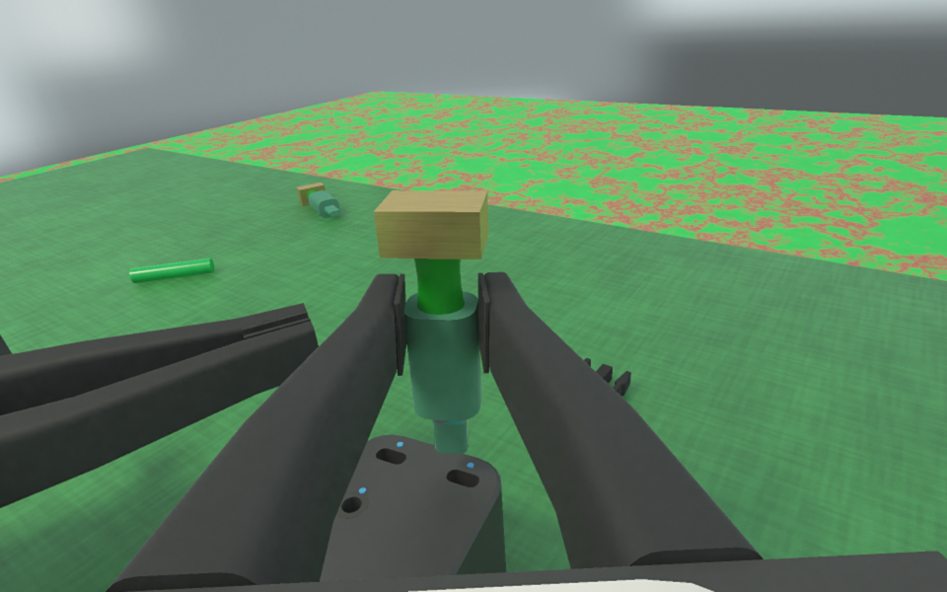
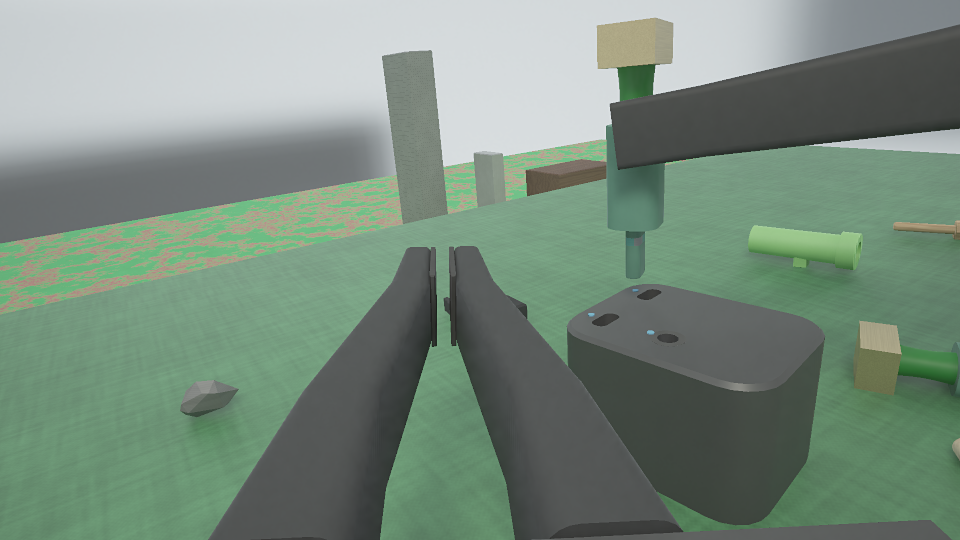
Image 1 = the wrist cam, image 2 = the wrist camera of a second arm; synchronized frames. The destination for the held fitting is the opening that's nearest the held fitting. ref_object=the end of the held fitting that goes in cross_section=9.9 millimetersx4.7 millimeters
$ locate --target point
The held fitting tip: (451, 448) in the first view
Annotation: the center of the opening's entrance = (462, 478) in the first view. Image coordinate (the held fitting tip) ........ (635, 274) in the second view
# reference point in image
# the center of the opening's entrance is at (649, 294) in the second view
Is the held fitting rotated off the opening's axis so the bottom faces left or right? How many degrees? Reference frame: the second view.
Right, 1 degree
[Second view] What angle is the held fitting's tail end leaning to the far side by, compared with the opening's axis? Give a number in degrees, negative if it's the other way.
1
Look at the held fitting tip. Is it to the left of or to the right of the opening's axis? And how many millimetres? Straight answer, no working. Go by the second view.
Left, 4.6 mm
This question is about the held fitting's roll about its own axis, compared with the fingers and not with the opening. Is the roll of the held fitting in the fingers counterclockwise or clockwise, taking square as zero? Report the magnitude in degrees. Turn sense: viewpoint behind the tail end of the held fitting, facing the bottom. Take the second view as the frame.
Clockwise, 11 degrees
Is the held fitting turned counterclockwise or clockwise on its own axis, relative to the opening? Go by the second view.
Counterclockwise
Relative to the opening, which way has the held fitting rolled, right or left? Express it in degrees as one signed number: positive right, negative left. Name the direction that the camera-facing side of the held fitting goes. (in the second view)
18
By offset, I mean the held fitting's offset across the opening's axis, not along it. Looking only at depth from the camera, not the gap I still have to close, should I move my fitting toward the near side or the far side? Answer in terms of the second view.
Toward the far side.
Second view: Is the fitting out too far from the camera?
No
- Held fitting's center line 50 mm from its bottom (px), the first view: (440, 299)
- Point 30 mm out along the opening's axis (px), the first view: (454, 397)
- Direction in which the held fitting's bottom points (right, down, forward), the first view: [0.04, 0.89, 0.46]
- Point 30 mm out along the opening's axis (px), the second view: (651, 207)
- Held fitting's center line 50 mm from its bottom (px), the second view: (636, 117)
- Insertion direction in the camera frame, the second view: [0.08, 0.94, 0.33]
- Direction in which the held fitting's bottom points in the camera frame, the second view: [0.08, 0.95, 0.30]
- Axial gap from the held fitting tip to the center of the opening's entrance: 7.9 mm
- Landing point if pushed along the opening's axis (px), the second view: (634, 296)
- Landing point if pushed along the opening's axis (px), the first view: (454, 467)
